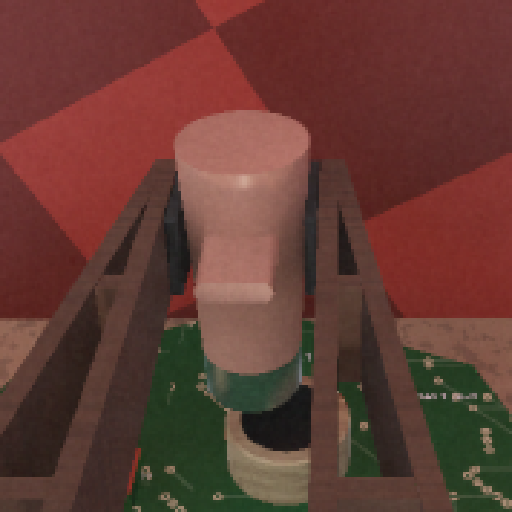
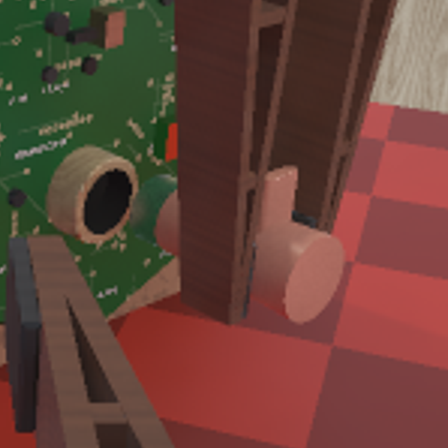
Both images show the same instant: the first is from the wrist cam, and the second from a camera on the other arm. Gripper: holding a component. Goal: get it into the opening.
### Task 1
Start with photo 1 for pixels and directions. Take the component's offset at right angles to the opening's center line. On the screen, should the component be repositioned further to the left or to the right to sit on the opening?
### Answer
It should be repositioned further to the right.
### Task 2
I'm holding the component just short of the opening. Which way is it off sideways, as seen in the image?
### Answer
Left.
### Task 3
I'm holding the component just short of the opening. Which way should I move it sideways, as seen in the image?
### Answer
Right.
